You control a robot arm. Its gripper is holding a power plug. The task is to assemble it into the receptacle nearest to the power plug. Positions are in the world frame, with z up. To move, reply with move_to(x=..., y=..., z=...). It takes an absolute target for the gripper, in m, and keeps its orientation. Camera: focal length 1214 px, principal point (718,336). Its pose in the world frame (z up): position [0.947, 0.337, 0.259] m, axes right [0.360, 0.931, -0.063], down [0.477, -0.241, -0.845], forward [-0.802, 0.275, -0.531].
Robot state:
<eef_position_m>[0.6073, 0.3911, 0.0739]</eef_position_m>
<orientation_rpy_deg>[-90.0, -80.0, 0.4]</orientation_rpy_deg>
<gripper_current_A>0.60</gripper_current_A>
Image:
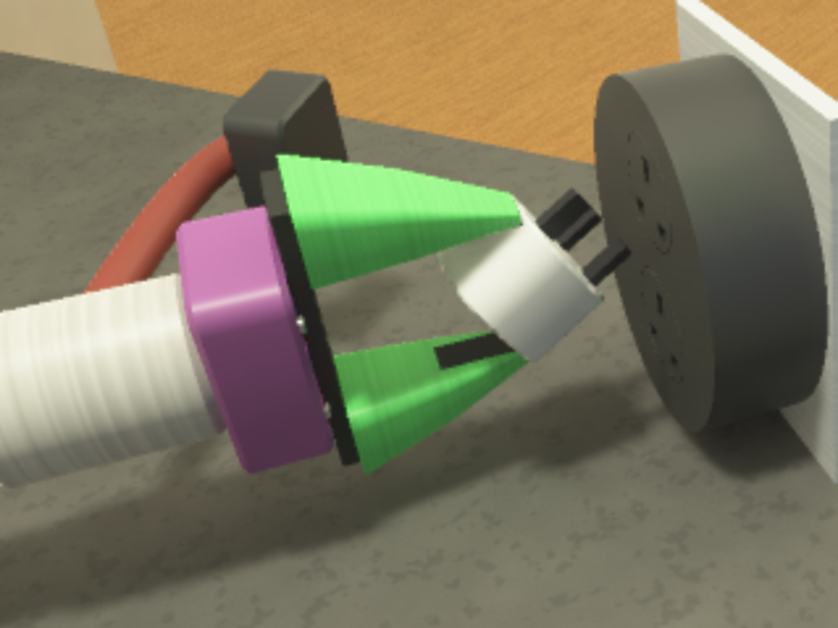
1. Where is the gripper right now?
[0.6073, 0.3911, 0.0739]
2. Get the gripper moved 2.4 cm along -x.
move_to(x=0.5833, y=0.3911, z=0.0739)
